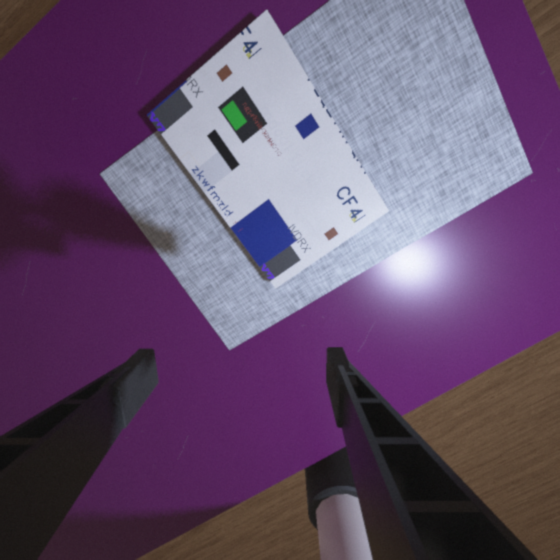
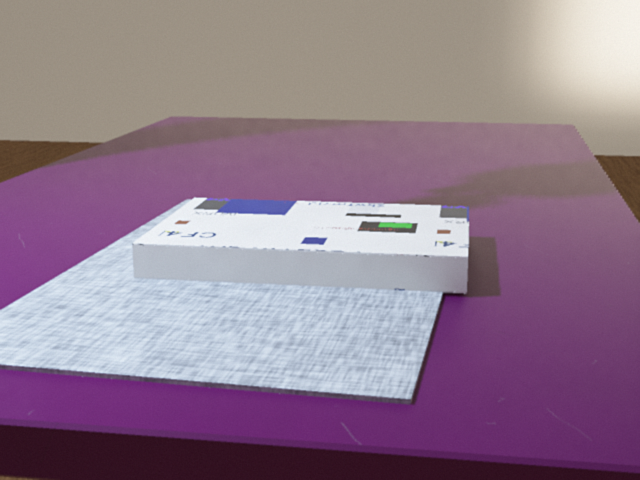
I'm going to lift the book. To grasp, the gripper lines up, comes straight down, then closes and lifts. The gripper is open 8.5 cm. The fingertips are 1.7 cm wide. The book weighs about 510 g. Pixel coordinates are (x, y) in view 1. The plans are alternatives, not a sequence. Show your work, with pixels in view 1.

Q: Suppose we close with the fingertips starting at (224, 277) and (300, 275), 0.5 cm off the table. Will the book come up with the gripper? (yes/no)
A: Way in: clear.
The fingers overlap it by 1.7 cm from their tips.
They meet a corner or a slope.
That's too steep for friction to hold.
Answer: no

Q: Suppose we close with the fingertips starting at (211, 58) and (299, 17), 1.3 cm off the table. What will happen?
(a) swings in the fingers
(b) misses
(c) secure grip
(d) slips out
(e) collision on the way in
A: Way in: a finger hits the book at (210, 59).
Answer: e
